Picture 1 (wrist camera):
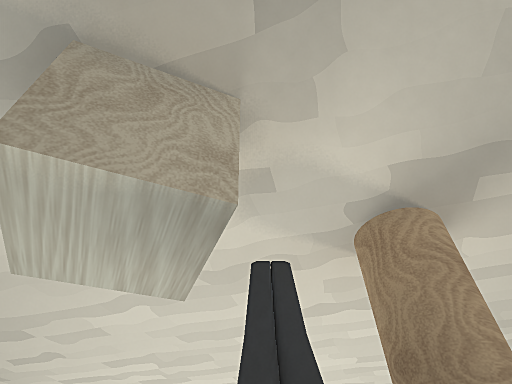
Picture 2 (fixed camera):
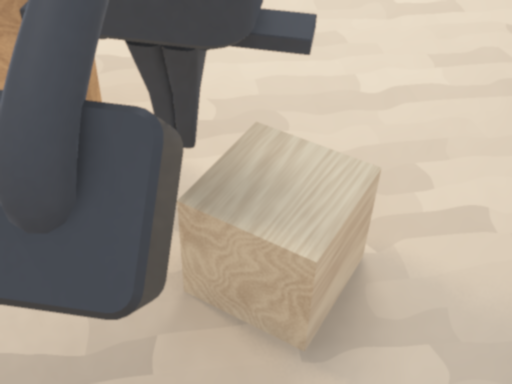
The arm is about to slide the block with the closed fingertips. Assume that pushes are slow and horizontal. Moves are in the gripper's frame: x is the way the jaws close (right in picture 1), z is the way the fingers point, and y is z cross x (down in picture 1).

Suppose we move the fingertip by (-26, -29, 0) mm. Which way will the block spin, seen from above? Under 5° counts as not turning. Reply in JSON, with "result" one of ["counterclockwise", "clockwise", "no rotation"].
{"result": "counterclockwise"}

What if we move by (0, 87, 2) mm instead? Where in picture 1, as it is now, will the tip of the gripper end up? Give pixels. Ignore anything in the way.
(260, 345)

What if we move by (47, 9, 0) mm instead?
(390, 276)

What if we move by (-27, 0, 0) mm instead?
(194, 263)

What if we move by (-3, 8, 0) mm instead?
(261, 274)
